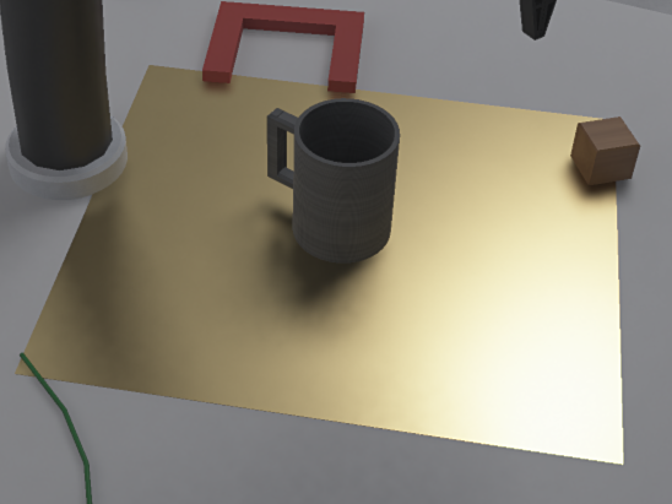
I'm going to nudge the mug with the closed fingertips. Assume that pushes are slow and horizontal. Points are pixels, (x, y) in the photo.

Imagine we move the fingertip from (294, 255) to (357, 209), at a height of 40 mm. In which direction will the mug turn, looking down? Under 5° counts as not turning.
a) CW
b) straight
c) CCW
c
